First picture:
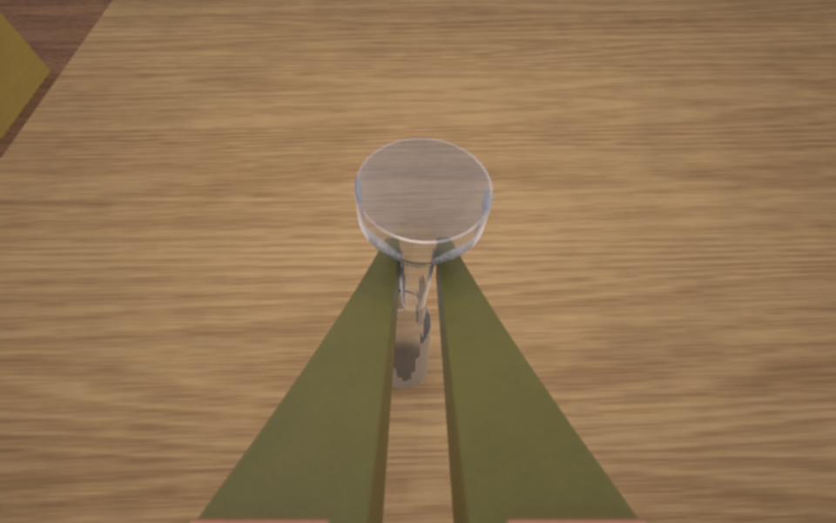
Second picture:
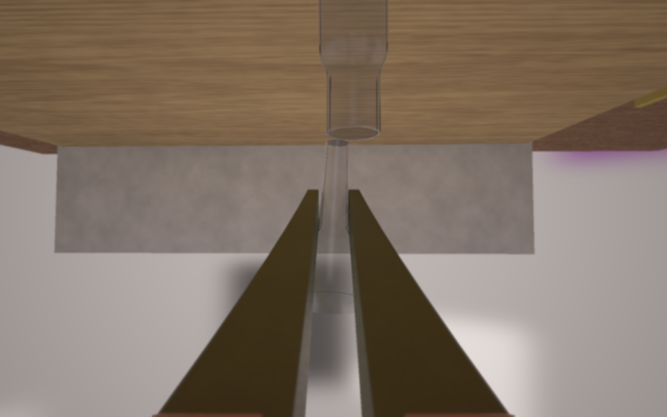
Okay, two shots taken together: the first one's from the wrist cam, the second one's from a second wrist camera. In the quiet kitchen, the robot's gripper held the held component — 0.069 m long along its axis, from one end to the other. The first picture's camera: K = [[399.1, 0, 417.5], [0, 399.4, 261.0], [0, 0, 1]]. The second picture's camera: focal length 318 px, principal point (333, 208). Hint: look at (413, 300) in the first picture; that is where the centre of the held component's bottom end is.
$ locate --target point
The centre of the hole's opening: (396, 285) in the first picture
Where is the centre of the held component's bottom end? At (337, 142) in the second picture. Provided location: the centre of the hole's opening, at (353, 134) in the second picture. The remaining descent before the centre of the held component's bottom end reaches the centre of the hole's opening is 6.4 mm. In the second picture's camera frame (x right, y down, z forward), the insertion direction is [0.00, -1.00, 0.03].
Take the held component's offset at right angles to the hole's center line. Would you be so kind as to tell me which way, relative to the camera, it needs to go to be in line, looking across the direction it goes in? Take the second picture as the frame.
Away from the camera

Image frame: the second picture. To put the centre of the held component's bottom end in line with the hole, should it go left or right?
right

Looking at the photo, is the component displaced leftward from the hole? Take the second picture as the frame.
Yes

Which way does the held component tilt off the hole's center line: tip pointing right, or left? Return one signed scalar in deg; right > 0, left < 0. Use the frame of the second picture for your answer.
3

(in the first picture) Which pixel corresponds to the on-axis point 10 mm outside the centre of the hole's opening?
(395, 274)

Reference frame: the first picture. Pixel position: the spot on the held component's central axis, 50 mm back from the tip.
(420, 228)

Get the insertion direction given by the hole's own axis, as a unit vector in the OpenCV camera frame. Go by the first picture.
[0.00, 0.52, 0.86]

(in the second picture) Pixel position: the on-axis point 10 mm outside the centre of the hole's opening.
(353, 155)

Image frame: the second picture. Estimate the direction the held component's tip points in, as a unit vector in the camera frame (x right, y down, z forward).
[0.05, -1.00, 0.03]

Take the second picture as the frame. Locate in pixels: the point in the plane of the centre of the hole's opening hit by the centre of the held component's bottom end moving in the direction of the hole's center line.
(337, 127)

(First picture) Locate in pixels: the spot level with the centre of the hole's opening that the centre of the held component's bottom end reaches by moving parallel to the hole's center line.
(413, 306)

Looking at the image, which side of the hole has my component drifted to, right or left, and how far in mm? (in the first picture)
Right, 7 mm

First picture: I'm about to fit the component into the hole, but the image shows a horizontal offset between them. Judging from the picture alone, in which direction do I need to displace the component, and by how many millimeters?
Left, 7 mm.

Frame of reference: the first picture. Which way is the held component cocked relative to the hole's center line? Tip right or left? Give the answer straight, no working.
left

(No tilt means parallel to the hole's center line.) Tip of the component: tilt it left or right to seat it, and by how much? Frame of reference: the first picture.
Right by 3°
